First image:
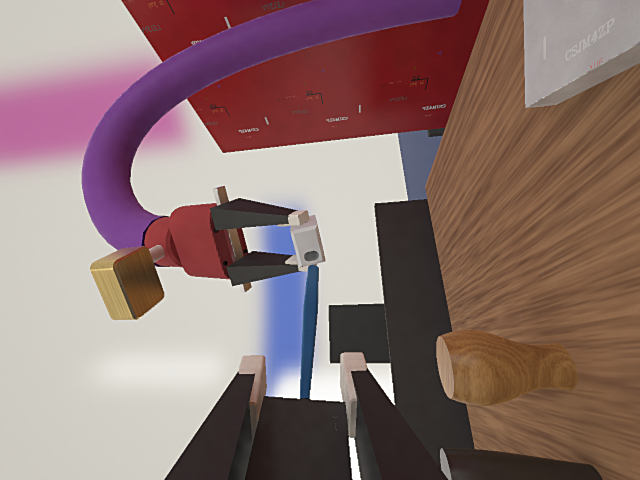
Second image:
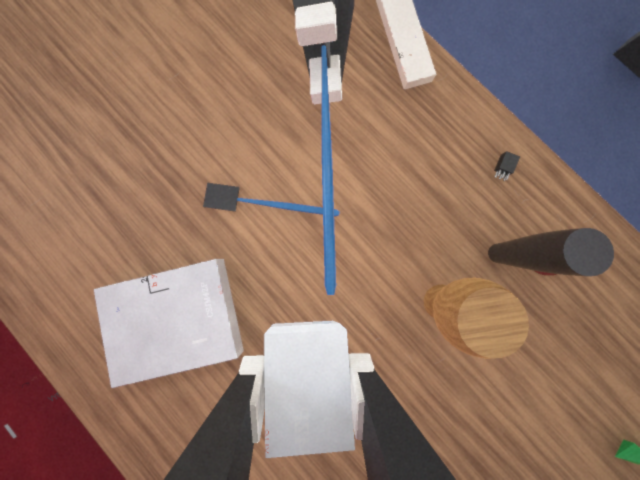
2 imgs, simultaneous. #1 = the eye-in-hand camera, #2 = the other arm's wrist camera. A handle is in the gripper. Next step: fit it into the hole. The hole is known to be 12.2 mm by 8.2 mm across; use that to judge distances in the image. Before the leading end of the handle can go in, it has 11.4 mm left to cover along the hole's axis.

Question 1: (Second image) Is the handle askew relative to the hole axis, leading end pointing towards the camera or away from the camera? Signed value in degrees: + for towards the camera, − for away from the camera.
-3.8

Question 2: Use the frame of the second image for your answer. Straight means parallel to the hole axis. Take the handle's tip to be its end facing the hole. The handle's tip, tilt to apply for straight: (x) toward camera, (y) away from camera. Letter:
x

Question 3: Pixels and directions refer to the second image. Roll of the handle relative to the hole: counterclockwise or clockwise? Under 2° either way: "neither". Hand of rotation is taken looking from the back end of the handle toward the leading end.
clockwise

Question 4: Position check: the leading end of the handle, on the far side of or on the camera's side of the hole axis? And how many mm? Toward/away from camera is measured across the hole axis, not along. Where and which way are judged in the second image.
far side, 1 mm

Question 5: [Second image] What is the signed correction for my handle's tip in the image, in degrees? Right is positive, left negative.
1.8°

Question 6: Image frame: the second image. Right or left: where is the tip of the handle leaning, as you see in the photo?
left

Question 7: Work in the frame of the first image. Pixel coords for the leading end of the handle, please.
(313, 266)

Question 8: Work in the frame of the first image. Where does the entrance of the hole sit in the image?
(311, 256)

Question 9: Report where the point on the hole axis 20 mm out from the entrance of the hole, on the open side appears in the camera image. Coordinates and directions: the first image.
(312, 265)

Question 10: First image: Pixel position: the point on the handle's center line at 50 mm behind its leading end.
(311, 299)

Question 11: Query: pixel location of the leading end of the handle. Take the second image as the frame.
(330, 294)

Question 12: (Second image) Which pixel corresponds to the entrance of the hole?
(322, 322)

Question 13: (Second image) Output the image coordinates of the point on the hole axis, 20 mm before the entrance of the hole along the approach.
(319, 275)

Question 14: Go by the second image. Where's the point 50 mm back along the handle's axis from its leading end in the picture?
(327, 185)

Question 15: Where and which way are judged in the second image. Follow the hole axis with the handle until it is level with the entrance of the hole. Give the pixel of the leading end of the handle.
(332, 321)

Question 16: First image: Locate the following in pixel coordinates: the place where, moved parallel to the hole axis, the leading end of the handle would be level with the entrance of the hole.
(313, 261)
